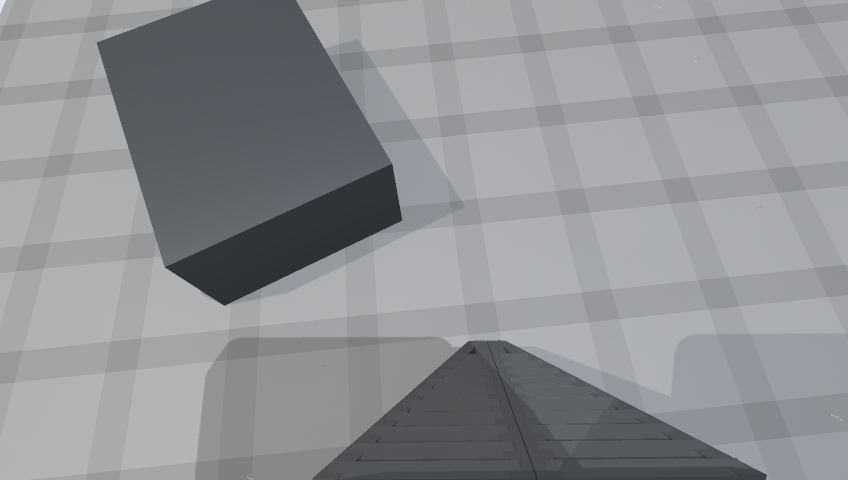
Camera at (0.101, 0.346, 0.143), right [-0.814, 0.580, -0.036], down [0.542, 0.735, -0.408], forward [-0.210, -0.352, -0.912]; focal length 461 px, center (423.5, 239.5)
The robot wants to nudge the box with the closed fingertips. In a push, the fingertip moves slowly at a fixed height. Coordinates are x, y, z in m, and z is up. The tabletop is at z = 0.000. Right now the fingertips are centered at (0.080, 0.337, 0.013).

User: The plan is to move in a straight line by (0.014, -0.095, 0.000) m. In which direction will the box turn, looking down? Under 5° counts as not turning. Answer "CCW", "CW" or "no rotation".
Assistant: no rotation
